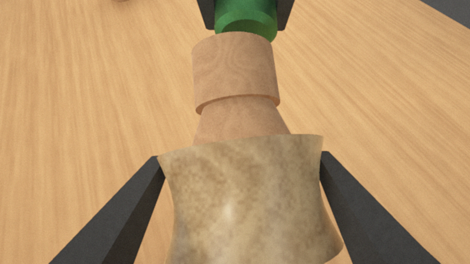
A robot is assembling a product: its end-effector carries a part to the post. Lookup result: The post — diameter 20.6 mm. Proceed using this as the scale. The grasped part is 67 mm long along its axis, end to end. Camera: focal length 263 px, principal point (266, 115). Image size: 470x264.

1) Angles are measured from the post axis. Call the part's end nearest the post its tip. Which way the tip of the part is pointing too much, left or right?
It points too much to the left.

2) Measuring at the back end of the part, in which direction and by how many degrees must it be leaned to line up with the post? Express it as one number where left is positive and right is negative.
+6°

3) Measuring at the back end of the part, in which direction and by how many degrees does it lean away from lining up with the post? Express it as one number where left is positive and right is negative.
-6°

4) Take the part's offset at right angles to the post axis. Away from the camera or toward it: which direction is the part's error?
Toward the camera.

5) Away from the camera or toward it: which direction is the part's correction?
Away from the camera.

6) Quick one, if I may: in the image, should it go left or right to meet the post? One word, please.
right

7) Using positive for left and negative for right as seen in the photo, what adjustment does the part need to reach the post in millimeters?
-4.4 mm

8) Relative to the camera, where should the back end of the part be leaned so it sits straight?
Toward the camera

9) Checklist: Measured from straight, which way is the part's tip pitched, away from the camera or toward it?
The tip is pitched 8° toward the camera.
